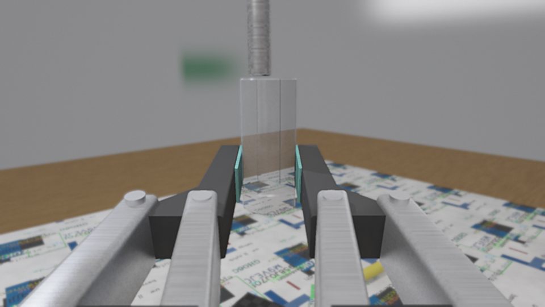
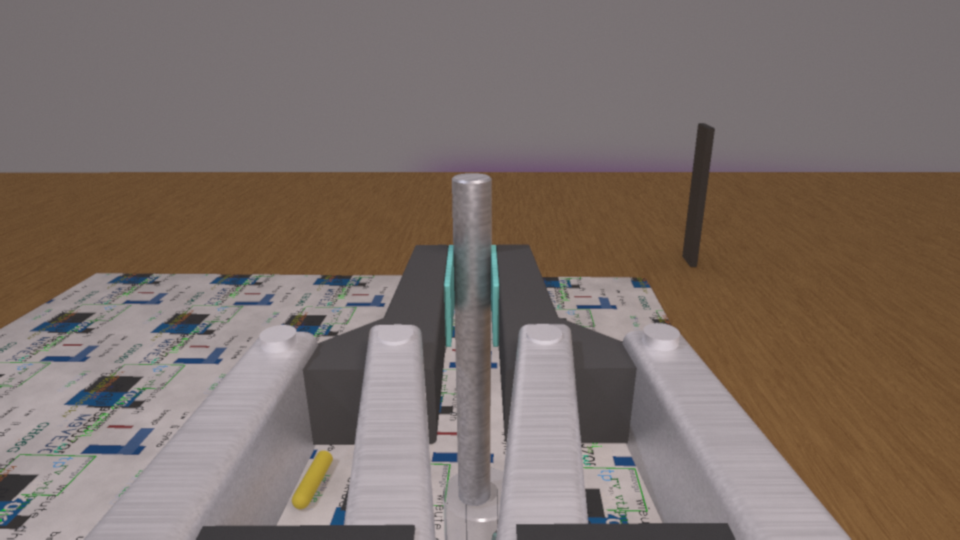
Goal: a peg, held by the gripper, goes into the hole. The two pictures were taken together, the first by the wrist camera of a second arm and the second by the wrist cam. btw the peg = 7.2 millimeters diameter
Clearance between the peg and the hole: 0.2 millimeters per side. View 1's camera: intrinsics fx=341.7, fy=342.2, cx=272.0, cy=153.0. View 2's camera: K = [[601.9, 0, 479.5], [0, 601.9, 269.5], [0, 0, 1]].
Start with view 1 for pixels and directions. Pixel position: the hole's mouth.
[268, 78]
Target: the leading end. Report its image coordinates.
[259, 76]
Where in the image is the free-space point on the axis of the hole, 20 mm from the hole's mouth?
[268, 9]
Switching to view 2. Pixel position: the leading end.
[474, 495]
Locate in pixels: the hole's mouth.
[481, 491]
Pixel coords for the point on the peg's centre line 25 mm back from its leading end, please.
[473, 399]
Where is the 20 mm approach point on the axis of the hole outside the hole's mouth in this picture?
[481, 416]
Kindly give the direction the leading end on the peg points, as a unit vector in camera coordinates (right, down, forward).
[0.00, 0.93, 0.36]
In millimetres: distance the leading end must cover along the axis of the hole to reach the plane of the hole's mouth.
0.7 mm
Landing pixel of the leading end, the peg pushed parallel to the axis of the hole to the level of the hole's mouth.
[474, 498]
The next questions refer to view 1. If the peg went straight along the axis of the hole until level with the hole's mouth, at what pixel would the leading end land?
[259, 78]
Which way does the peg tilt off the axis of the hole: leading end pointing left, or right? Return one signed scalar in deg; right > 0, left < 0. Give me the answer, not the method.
0
